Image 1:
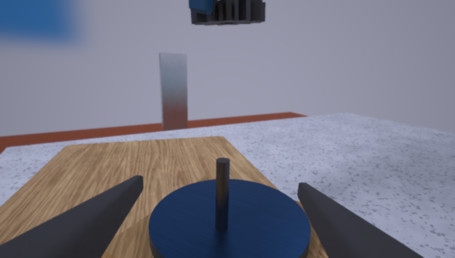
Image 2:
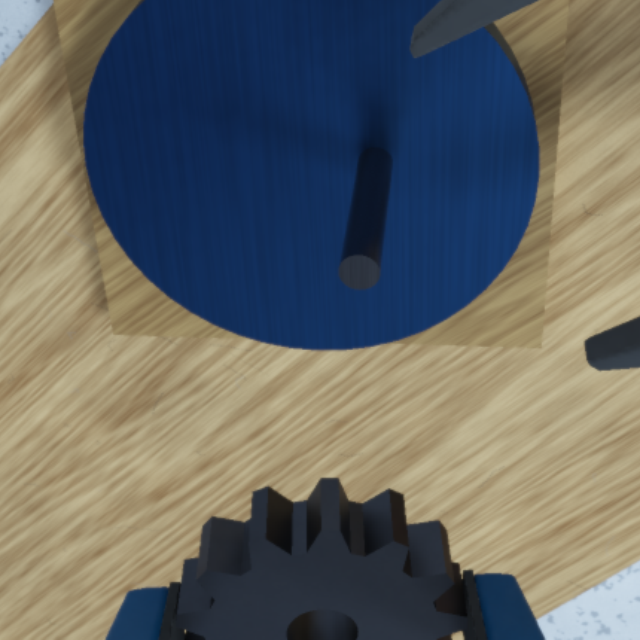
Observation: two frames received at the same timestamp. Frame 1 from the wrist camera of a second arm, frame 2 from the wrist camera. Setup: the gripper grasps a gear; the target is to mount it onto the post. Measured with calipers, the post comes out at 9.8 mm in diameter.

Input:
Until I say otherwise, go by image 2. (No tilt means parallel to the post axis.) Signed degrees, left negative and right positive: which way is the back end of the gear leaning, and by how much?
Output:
+7°
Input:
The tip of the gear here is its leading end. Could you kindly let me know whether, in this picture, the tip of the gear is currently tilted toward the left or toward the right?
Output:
The tip is tilted toward the left.
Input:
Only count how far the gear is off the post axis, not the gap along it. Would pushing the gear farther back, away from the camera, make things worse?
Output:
No
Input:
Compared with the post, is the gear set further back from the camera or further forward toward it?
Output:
Further forward
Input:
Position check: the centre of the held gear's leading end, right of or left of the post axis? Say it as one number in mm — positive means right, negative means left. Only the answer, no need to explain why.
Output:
1.3
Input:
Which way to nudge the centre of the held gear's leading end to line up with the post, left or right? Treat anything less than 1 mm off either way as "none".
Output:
Left
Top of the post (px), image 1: (223, 160)
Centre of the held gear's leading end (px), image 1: (228, 23)
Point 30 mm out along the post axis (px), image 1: (224, 118)
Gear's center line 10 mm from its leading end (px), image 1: (227, 4)
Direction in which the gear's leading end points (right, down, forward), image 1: [0.03, 0.94, 0.35]
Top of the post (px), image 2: (359, 272)
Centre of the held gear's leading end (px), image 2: (321, 578)
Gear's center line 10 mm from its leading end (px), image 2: (322, 633)
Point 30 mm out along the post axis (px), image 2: (347, 354)
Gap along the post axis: 88.5 mm
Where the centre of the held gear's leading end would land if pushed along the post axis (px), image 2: (366, 264)
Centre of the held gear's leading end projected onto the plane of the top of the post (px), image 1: (224, 161)
